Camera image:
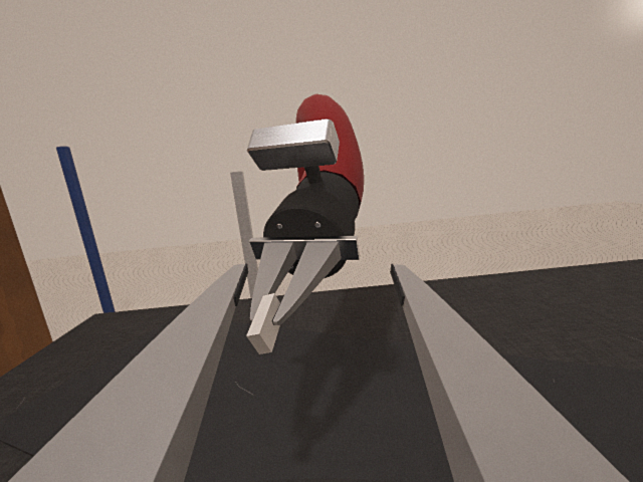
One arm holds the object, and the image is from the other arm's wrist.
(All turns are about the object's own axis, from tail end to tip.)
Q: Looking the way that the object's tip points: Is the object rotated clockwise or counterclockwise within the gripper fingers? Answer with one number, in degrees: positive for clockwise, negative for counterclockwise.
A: 11.3
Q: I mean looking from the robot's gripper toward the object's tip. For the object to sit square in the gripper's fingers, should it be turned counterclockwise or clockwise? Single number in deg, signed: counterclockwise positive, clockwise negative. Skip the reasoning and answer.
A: 11.3
